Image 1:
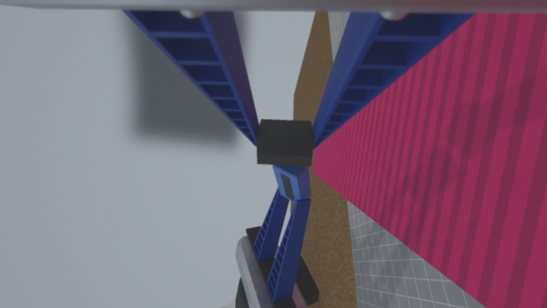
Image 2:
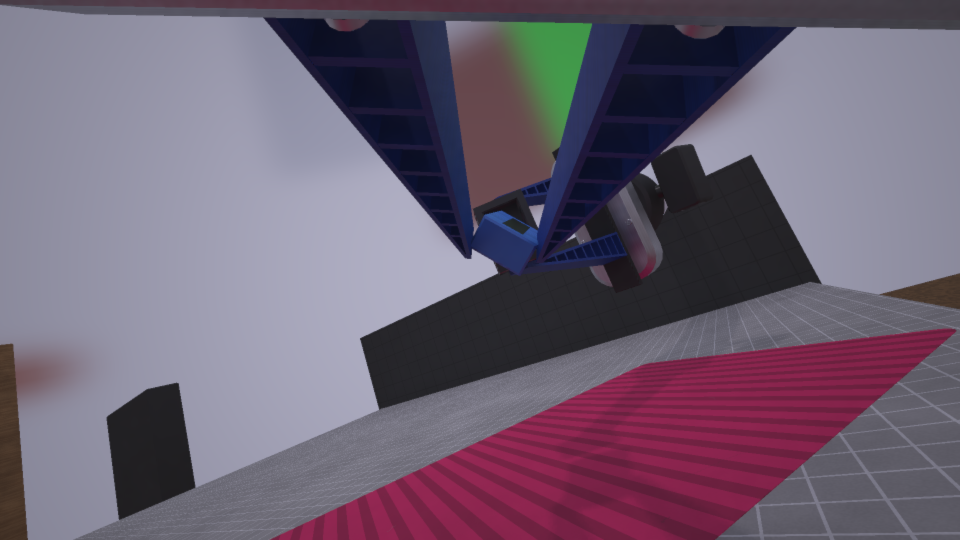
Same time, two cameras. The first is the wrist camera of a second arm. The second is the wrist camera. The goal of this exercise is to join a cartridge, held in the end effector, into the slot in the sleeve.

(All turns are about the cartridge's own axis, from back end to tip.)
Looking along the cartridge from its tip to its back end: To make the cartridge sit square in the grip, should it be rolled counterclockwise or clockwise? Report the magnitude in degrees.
clockwise, 25°
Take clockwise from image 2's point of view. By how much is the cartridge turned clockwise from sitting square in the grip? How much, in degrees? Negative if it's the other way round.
+25
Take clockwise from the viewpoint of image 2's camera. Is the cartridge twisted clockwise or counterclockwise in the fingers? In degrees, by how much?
clockwise, 25°
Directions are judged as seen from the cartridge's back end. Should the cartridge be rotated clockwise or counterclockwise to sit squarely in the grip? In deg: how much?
counterclockwise, 25°
